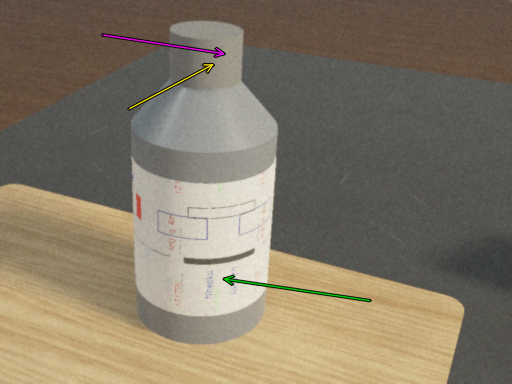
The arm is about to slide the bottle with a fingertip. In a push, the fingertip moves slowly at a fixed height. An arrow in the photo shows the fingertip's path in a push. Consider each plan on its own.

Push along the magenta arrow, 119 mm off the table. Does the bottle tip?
Yes

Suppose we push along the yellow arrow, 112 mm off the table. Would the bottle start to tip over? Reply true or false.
true

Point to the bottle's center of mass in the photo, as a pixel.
[203, 202]
